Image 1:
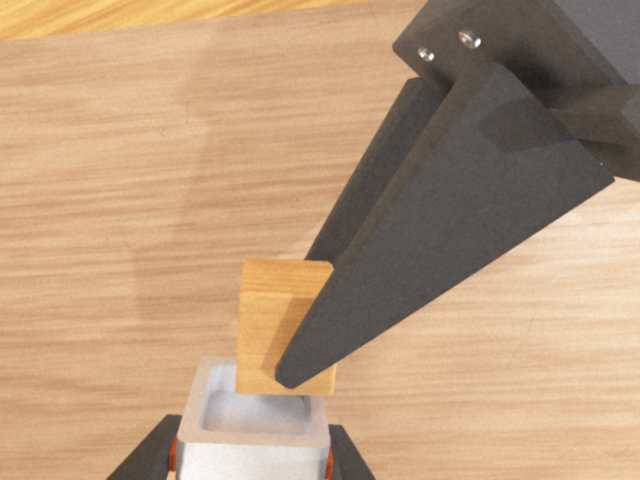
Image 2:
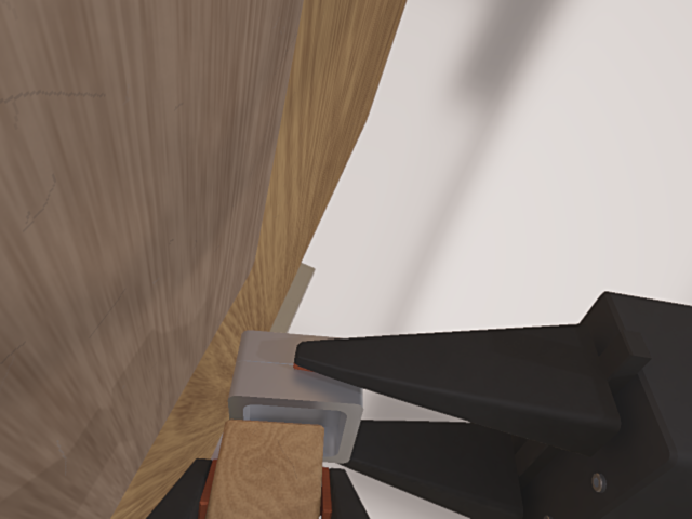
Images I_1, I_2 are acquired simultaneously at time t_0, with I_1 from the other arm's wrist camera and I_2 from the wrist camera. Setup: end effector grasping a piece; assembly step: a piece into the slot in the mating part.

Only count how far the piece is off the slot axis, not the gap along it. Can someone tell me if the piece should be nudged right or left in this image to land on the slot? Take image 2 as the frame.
It should be nudged right.

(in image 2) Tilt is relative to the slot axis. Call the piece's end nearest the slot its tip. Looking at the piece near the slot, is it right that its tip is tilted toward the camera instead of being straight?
Yes

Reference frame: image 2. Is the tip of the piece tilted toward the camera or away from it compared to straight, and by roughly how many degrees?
Toward the camera, 2°

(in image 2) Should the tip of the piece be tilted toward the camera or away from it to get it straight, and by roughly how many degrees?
Away from the camera, 2°

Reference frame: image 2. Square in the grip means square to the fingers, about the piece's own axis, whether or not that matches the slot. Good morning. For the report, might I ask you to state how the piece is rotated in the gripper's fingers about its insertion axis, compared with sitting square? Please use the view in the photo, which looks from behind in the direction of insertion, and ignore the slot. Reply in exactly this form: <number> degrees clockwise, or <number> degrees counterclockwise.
3 degrees counterclockwise

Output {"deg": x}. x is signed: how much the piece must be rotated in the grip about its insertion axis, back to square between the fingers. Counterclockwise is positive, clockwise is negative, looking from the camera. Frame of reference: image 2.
{"deg": -3}

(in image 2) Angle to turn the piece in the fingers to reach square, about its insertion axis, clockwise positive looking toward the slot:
+3°

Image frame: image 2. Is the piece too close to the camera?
Yes.

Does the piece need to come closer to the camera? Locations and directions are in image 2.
No.
